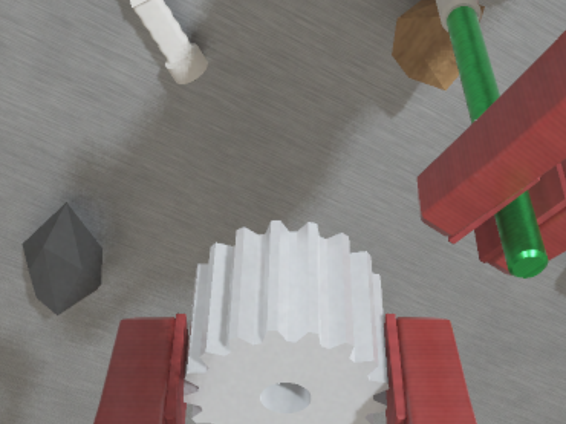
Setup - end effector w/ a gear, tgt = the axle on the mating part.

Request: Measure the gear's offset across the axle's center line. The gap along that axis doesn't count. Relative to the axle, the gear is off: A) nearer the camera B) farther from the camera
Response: A

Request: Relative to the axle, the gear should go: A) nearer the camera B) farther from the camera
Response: B

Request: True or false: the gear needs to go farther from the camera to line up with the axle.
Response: True

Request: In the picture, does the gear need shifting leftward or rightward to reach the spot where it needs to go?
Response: It needs shifting rightward.

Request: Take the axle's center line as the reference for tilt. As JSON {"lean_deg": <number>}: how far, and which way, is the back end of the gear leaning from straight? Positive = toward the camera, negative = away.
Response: {"lean_deg": 2.0}

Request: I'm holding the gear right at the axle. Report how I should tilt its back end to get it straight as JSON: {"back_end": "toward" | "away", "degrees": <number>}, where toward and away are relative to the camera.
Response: {"back_end": "away", "degrees": 2.0}

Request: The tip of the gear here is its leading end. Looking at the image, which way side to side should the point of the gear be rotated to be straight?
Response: Left
